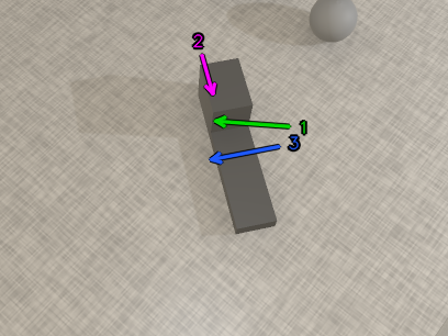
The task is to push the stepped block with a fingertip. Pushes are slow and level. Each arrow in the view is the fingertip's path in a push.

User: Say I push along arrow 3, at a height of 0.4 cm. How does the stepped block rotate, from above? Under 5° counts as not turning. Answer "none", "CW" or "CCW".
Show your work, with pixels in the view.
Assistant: The push goes from [278, 146] to [211, 159].
In the view, it goes mostly left.
The center of mass is at [230, 126]. Projected to the push's height, it's at [228, 133].
The push's line passes below the center of mass.
Pushing left, below the center of mass, turns it clockwise.
Answer: CW
